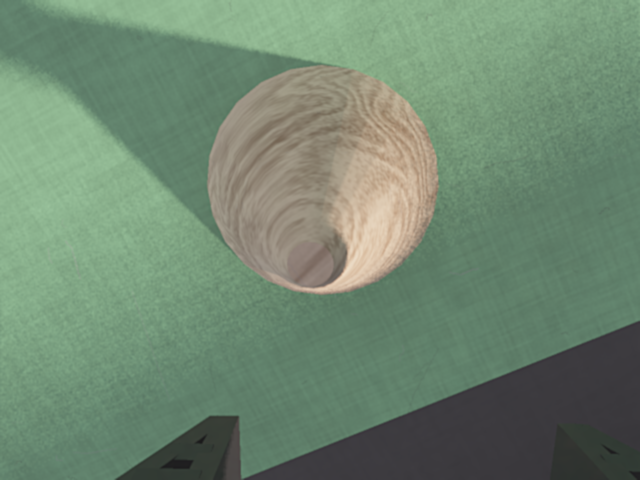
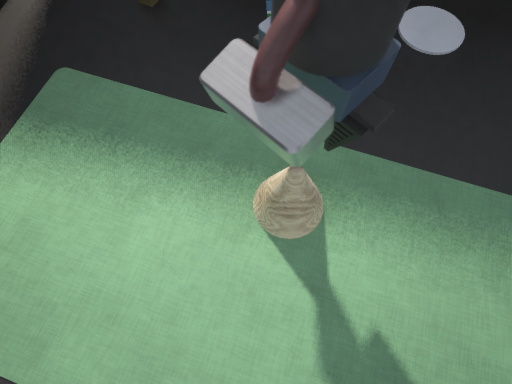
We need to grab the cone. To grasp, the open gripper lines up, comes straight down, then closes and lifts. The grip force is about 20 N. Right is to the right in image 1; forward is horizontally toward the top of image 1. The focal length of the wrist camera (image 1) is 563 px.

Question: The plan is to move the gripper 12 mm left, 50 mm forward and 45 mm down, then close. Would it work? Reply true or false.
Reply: false

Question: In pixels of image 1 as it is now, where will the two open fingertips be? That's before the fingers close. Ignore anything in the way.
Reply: (211, 124) and (441, 126)

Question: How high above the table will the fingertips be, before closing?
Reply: 66 mm
